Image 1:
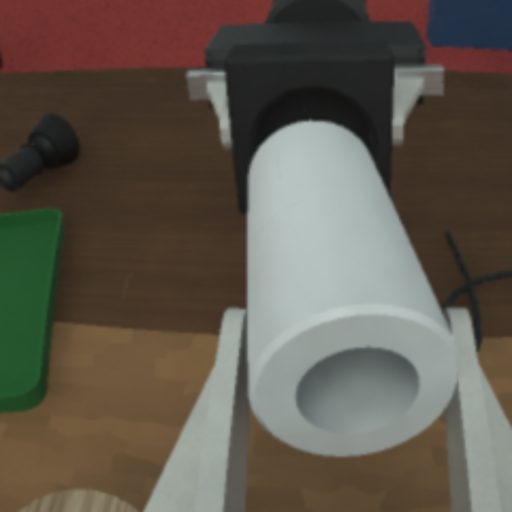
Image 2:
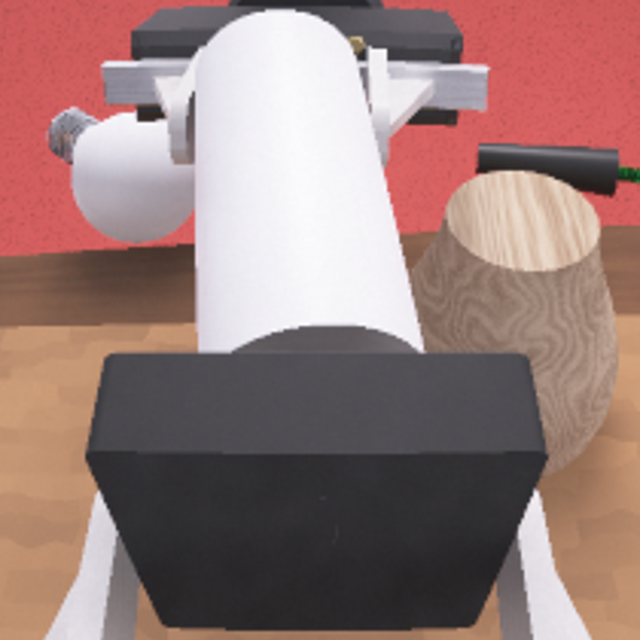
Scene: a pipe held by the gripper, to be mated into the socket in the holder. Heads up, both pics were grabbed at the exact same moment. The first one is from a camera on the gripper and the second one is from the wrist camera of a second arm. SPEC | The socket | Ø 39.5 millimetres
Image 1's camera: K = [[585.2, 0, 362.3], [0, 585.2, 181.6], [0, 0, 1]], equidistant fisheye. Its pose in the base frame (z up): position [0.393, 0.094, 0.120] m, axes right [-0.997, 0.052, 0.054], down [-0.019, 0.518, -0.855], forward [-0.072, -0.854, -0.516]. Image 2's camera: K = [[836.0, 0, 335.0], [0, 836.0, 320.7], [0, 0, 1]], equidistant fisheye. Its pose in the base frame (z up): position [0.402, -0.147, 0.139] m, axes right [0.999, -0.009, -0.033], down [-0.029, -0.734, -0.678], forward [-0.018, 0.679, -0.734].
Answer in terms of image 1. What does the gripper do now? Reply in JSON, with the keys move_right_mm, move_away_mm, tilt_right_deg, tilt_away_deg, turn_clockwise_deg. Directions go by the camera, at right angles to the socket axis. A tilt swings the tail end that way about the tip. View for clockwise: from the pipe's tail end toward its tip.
{"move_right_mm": -0.1, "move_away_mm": -3.0, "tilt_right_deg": -6, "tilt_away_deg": 4, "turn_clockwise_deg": 0}

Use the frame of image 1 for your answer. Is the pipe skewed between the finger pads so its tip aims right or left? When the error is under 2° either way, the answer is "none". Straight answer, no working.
left
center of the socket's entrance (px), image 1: (313, 147)
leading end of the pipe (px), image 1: (312, 180)
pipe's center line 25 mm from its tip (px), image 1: (320, 220)
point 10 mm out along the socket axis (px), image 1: (312, 161)
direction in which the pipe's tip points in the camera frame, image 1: [-0.17, -0.43, 0.89]
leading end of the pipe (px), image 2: (315, 394)
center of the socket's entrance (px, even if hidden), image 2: (313, 474)
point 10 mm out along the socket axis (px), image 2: (313, 420)
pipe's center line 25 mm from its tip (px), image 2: (300, 281)
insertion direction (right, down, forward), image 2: [0.01, 0.75, -0.66]
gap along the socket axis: 17.5 mm
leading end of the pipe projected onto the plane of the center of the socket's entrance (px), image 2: (314, 483)
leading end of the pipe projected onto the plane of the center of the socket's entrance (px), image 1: (313, 155)

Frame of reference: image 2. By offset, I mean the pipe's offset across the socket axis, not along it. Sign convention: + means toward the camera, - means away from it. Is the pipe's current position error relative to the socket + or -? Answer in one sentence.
The error is -.

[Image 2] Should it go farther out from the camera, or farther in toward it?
Farther in toward the camera, 3.0 mm.

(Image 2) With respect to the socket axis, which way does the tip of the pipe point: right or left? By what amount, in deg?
6° right
